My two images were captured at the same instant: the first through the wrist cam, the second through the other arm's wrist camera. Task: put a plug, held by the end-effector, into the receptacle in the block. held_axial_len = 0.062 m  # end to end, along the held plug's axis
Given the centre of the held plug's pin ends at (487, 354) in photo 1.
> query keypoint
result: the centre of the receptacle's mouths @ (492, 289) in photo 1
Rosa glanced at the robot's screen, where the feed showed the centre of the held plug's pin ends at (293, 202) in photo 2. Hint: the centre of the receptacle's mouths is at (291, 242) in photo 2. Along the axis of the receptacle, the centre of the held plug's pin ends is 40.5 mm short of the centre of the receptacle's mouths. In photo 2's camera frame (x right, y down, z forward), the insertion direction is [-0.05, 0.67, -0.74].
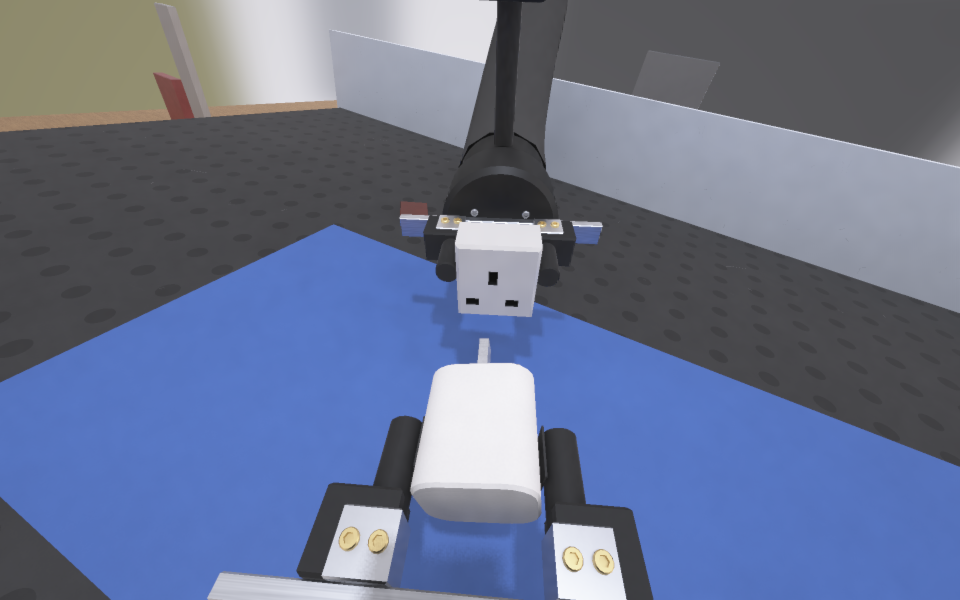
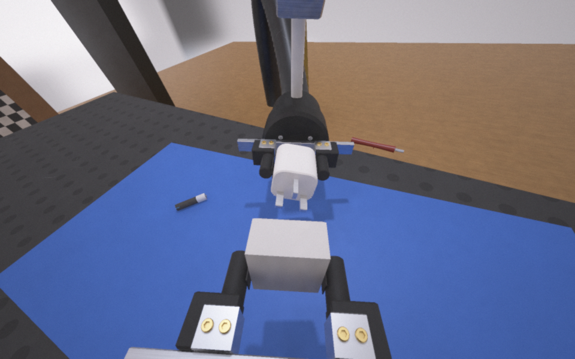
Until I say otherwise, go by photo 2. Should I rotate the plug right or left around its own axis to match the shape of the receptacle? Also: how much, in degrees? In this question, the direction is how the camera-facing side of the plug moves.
left, 8°
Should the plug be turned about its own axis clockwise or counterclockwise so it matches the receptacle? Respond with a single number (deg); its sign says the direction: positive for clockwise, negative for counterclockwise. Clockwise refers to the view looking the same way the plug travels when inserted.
8
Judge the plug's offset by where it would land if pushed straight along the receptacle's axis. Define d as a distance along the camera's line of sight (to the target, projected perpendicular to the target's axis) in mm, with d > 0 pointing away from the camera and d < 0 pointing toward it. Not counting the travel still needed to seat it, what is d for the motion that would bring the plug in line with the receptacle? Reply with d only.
-4.6
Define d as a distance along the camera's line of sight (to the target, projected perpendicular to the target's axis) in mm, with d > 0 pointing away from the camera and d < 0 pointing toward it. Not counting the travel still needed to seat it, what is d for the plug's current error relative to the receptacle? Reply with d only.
4.6
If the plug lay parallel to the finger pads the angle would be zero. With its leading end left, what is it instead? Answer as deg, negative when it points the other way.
0
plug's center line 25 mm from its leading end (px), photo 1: (484, 403)
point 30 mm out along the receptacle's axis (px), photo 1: (490, 330)
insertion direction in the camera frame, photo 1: [0.07, -0.67, 0.74]
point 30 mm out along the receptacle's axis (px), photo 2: (292, 208)
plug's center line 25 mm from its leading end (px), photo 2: (293, 181)
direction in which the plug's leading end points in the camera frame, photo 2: [-0.05, 0.67, -0.74]
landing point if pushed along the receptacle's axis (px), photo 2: (291, 245)
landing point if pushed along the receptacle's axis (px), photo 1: (491, 295)
